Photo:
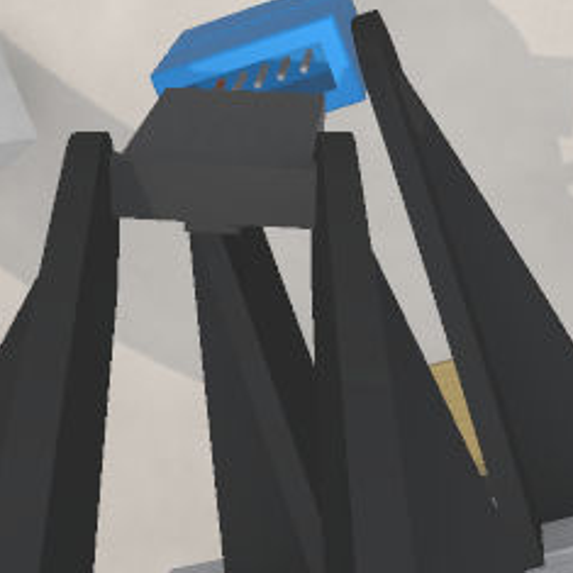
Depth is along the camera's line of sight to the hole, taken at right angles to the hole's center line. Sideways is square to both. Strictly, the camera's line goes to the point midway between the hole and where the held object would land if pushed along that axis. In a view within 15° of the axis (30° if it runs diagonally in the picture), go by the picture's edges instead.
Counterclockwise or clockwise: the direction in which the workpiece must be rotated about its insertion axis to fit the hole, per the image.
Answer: counterclockwise
